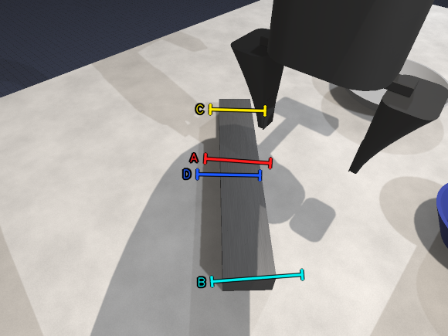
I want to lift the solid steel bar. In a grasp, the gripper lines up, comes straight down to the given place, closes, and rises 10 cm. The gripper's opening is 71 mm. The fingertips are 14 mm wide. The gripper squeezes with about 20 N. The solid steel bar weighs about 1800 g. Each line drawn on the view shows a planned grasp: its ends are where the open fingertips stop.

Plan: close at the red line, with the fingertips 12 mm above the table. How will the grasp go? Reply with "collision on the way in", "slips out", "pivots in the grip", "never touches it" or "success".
pivots in the grip
